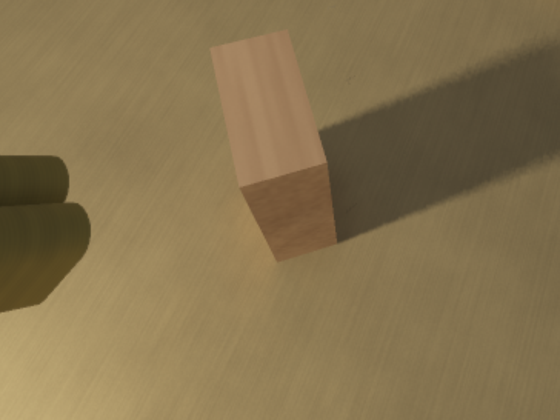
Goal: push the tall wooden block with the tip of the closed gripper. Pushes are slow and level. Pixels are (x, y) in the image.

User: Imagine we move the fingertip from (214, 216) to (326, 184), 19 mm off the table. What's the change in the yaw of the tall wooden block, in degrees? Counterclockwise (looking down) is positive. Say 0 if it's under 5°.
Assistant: 45
